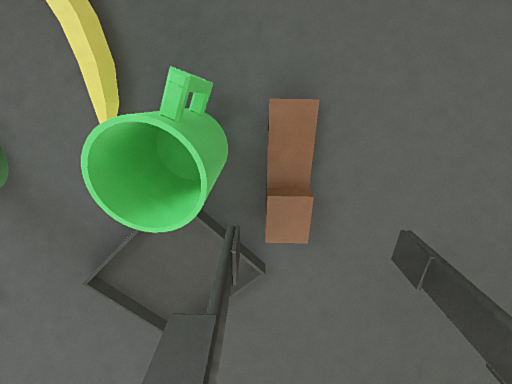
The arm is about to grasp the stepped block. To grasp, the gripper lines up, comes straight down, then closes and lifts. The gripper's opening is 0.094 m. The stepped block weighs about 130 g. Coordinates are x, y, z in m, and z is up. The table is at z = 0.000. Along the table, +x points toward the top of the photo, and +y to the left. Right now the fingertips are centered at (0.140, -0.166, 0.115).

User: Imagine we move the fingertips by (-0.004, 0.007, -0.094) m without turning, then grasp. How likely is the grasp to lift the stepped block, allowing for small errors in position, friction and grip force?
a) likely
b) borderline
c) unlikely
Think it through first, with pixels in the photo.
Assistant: Open fingertips: (241, 188) and (334, 190)
Their height above the table: 0.021 m
Way in: clear.
The fingers overlap it by 0.015 m from their tips.
Width at the pads: 0.043 m
Once gripped, the pads press on it head-on.
Weight: about 130 g
Center of mass: (287, 187), 0.003 m horizontally from the middle of where it's gripped
The pads can hold that.
Answer: a

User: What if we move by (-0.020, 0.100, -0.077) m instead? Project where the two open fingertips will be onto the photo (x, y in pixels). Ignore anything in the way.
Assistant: (144, 210) and (241, 212)

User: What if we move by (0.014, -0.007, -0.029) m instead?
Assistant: (253, 199) and (386, 203)

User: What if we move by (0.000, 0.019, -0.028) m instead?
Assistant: (216, 217) and (345, 221)

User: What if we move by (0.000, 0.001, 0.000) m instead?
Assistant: (239, 240) and (394, 244)
